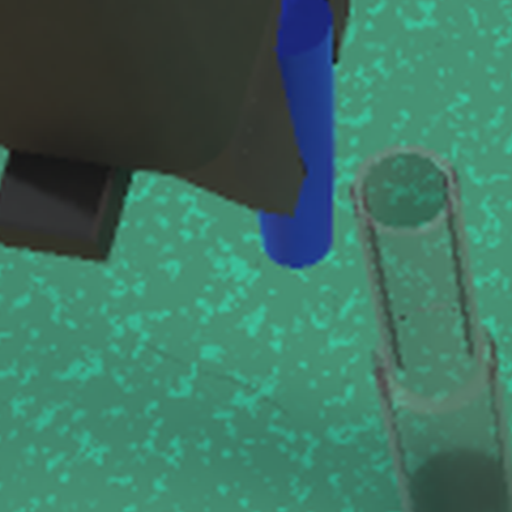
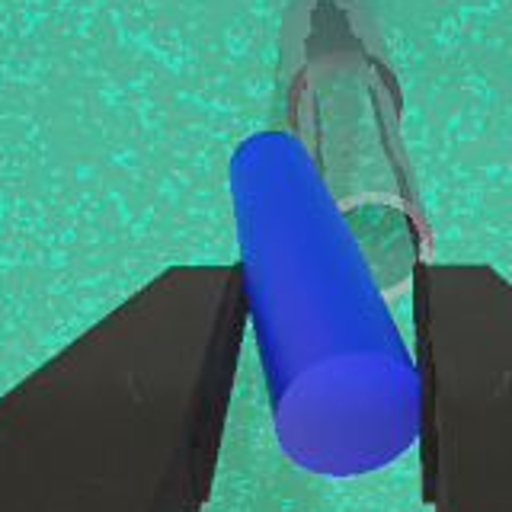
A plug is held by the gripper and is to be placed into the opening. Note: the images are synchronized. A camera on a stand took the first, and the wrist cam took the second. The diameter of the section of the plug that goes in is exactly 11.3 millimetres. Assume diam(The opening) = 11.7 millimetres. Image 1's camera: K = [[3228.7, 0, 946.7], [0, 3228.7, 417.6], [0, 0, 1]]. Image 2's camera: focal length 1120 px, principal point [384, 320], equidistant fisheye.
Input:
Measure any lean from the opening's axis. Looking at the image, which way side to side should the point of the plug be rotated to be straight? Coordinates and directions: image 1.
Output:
Right

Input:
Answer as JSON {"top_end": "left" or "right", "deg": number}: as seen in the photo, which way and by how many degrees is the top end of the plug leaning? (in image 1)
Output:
{"top_end": "right", "deg": 5}

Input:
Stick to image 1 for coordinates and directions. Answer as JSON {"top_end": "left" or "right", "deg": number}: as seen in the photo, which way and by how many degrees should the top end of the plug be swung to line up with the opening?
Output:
{"top_end": "left", "deg": 5}

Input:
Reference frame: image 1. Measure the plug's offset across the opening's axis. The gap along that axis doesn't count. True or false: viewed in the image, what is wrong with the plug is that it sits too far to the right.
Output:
False

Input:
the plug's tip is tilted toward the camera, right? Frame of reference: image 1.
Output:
yes

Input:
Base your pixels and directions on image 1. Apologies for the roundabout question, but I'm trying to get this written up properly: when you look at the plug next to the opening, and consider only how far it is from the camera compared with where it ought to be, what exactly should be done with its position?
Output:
Move it farther from the camera

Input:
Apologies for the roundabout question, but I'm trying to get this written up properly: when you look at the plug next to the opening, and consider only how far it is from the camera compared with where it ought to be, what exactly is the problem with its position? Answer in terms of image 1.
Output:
It's too close to the camera
